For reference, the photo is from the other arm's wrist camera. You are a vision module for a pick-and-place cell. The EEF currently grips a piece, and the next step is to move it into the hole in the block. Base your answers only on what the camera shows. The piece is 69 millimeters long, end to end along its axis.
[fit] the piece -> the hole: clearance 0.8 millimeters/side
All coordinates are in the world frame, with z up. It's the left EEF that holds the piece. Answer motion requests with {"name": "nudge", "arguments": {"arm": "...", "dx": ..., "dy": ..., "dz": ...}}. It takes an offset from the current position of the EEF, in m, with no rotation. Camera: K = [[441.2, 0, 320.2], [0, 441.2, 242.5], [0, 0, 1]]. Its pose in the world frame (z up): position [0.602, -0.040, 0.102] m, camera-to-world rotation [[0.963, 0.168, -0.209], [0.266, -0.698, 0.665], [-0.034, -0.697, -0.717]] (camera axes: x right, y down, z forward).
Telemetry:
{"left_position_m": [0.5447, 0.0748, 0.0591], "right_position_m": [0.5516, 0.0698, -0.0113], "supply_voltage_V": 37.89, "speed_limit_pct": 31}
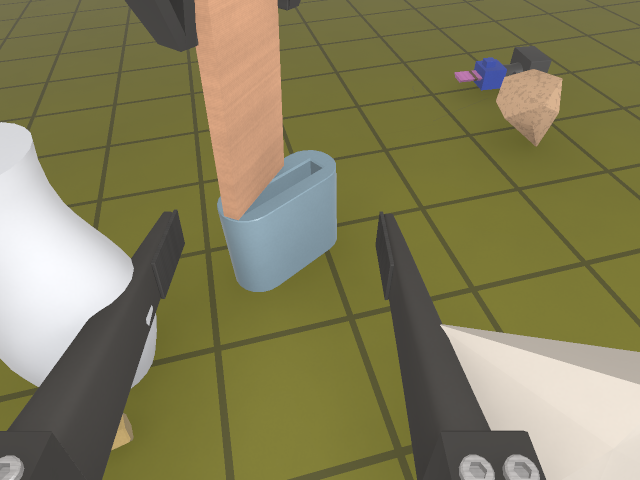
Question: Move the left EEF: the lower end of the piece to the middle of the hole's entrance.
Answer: {"name": "nudge", "arguments": {"arm": "left", "dx": 0.0066, "dy": 0.0060, "dz": -0.0012}}
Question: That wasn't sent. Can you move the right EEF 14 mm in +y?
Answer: {"name": "nudge", "arguments": {"arm": "right", "dx": 0.0000, "dy": 0.0140, "dz": 0.0000}}
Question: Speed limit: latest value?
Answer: 31%
